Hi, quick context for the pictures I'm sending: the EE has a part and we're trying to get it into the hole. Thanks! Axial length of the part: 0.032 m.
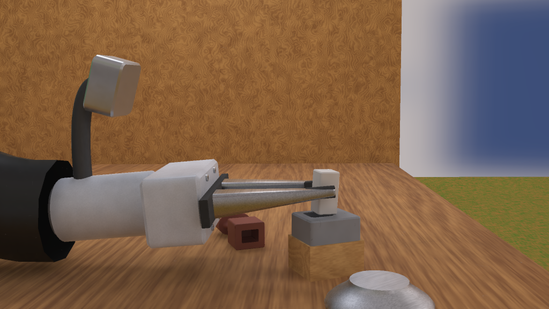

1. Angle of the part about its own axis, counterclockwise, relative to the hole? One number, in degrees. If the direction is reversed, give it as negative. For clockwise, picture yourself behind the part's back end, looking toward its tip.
-2
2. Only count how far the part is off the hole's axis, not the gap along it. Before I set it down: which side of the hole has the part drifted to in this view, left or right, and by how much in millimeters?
Right, 4.2 millimeters
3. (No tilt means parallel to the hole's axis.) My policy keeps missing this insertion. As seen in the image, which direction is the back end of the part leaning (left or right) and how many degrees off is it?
Right, 4 degrees
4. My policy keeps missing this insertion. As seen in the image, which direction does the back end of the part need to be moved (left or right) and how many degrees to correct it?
Left, 4 degrees
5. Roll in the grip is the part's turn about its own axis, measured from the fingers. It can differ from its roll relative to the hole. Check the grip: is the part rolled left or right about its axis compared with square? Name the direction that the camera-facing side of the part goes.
right
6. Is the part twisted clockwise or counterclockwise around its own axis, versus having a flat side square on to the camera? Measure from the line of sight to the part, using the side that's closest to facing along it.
counterclockwise
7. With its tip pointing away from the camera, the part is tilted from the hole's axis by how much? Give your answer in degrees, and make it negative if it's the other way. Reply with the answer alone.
1
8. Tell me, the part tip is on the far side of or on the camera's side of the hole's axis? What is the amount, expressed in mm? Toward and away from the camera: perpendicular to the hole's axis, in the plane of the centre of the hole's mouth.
Hard to tell from this view: probably between 10.0 mm to the camera's side and 5.0 mm to the far side. A closer look or another angle would help.
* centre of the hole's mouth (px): (318, 214)
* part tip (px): (323, 212)
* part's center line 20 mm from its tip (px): (325, 186)
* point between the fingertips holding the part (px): (333, 188)
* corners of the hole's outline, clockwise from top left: (302, 212), (323, 210), (334, 215), (312, 217)
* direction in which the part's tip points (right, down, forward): [-0.06, 0.99, 0.13]
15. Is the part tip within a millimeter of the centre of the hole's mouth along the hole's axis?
yes
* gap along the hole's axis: 0.8 mm
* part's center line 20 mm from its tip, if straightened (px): (323, 186)
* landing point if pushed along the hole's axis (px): (323, 213)
